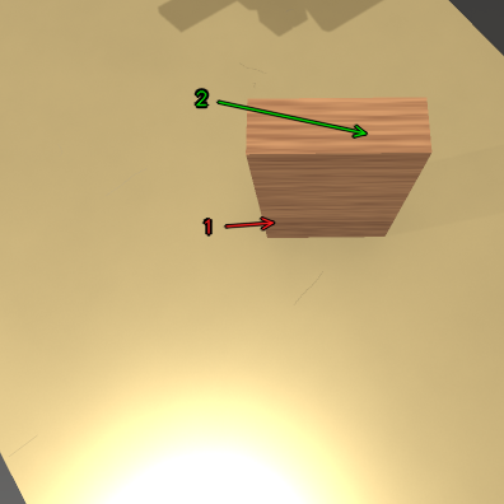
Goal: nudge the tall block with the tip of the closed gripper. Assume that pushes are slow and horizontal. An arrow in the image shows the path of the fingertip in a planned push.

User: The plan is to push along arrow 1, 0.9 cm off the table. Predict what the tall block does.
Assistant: It slides along with almost no turn.
